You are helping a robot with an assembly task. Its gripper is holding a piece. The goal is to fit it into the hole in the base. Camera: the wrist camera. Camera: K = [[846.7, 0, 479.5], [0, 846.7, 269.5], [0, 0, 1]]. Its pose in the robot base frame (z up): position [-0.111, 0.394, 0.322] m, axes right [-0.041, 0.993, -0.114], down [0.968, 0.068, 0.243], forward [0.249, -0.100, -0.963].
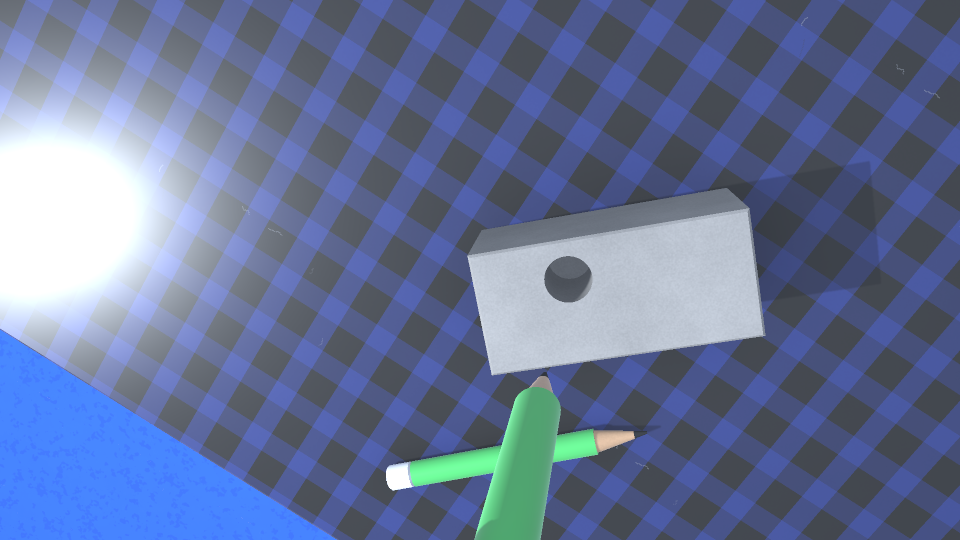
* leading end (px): (545, 373)
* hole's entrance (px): (568, 279)
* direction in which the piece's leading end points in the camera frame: [0.16, -0.26, 0.95]
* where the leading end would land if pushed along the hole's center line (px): (554, 284)
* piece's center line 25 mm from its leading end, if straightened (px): (540, 415)
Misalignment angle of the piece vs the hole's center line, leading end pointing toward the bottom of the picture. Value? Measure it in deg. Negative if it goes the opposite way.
-1
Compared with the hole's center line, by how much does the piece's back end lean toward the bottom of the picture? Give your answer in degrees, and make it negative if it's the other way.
1
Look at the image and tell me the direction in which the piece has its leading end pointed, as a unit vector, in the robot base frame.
[-0.02, 0.04, -1.00]
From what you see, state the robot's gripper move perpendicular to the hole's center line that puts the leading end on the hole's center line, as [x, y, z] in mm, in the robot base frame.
[-2.1, 4.4, 0.0]
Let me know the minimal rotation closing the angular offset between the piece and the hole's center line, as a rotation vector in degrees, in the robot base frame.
[-2, -1, 0]
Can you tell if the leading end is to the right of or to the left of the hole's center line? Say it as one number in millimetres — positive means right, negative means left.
-4.5
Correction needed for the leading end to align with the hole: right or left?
right
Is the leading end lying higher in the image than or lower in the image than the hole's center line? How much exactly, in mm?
2.0 mm lower
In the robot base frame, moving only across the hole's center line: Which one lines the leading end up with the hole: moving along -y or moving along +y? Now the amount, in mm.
4.4 mm +y
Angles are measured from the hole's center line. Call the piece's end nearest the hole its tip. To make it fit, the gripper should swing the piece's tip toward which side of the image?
Left
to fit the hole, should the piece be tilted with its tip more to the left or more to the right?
left
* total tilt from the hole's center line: 3°
